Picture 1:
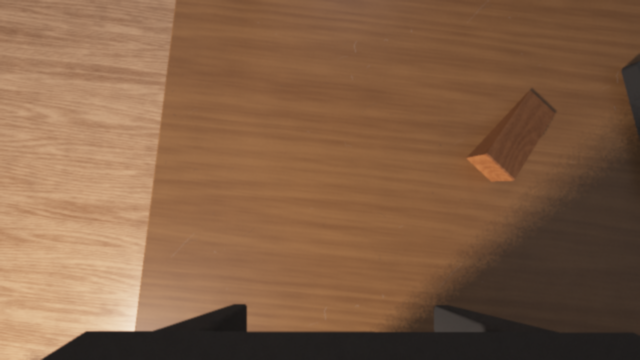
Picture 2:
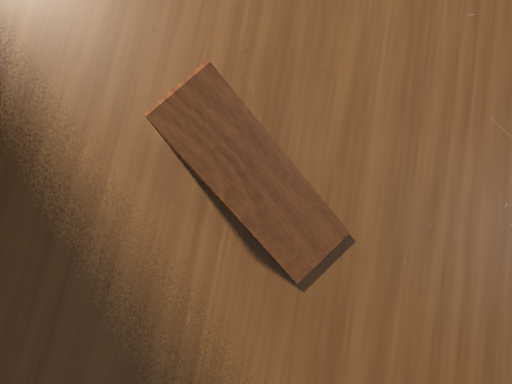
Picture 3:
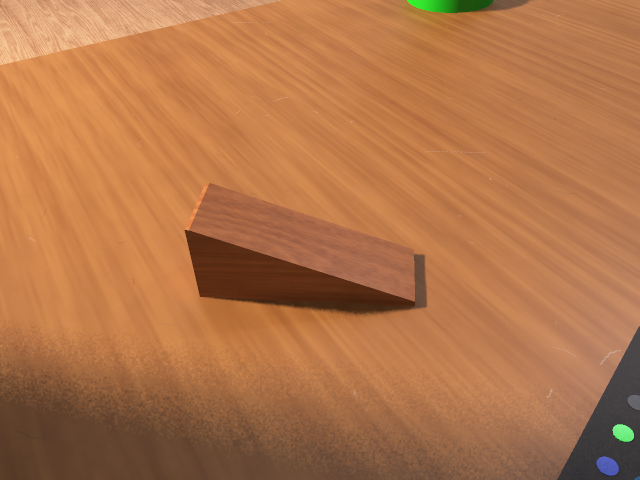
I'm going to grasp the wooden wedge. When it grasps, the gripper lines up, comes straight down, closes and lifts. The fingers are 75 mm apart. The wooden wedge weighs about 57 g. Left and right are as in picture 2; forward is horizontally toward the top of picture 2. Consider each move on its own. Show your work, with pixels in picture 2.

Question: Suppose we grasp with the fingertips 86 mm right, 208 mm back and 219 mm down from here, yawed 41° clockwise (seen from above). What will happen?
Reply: Open fingertips: (178, 210) and (284, 109)
Their height above the table: 18 mm
Way in: clear.
The fingers overlap it by 13 mm from their tips.
Width at the pads: 39 mm
Once gripped, the pads press on it head-on.
Weight: about 57 g
Center of mass: (234, 159), 1 mm horizontally from the middle of where it's gripped
The pads can hold that.
Answer: It's held firmly, and lifts cleanly.

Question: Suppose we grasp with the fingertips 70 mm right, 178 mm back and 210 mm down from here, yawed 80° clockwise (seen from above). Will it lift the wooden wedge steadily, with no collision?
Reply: Open fingertips: (124, 103) and (274, 88)
Their height above the table: 27 mm
Way in: clear.
The fingers overlap it by 16 mm from their tips.
They meet a corner or a slope.
That's too steep for friction to hold.
Answer: No.

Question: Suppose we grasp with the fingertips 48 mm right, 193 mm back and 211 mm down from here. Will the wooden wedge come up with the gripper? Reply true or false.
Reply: Open fingertips: (146, 198) and (164, 53)
Their height above the table: 26 mm
Way in: clear.
The fingers overlap it by 16 mm from their tips.
They meet a corner or a slope.
That's too steep for friction to hold.
Answer: false

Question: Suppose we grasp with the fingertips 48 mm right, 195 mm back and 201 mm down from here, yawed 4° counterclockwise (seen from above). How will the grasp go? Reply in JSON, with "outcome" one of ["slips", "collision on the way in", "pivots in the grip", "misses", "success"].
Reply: Open fingertips: (144, 201) and (153, 47)
Their height above the table: 36 mm
Way in: clear.
The fingers overlap it by 6 mm from their tips.
They meet a corner or a slope.
That's too steep for friction to hold.
Answer: {"outcome": "slips"}
